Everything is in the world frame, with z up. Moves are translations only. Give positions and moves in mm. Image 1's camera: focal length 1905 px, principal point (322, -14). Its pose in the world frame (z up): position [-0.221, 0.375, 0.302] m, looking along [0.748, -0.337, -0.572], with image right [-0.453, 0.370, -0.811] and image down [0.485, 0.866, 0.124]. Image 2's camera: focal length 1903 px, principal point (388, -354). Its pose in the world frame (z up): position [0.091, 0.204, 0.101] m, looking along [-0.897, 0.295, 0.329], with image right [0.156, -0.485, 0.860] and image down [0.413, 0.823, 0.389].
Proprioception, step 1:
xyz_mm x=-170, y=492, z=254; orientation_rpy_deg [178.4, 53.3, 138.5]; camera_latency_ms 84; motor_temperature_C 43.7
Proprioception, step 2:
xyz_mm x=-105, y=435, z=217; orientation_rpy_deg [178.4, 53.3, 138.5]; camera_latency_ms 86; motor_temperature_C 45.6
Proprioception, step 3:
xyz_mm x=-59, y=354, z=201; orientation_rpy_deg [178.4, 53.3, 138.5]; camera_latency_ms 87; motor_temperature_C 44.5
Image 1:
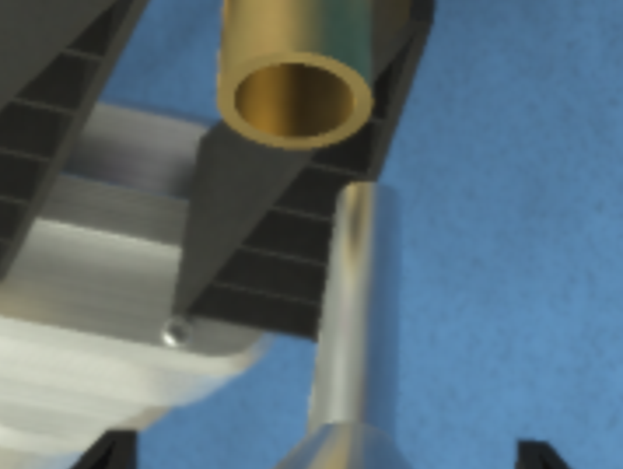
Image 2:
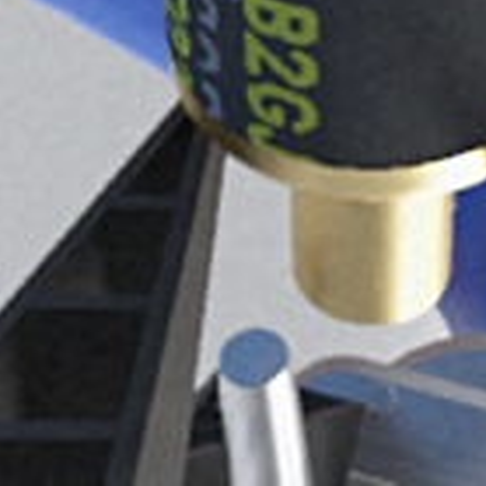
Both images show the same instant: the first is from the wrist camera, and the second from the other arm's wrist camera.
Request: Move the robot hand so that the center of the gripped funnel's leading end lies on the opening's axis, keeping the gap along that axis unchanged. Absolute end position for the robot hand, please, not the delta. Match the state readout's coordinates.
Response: x=-66, y=347, z=212
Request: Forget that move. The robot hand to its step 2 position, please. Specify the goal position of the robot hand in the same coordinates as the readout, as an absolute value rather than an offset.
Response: x=-105, y=435, z=217
